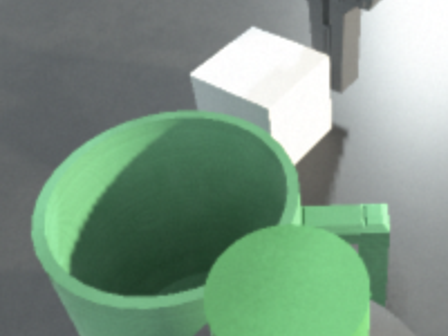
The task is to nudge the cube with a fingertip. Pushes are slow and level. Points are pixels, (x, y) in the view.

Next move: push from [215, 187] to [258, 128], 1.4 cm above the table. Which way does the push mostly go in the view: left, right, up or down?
up

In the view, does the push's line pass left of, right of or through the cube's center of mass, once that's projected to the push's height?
Through it

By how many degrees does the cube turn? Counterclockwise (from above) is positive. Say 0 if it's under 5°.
0
